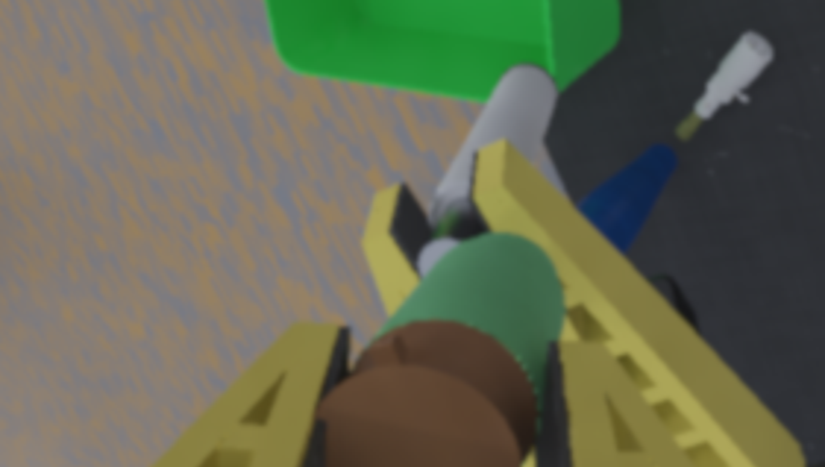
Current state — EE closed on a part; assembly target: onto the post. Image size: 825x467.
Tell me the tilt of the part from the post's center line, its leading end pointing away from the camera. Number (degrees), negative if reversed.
10
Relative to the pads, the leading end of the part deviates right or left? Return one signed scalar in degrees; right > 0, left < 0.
9
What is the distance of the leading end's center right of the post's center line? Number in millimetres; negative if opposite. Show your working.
Leading end at [503, 287], post at [448, 267]
Gap along the axis ≈ 3.3 mm
Pushed straight on, it lands at [506, 277]
Its miss has a component of 58.1 px right
Scale that way ≈ 6.86 px/mm
Offset = 58.1 / 6.86 = 8.5 mm
Answer: 8.5
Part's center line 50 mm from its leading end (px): [434, 423]
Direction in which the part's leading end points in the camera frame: [0.22, -0.26, 0.94]
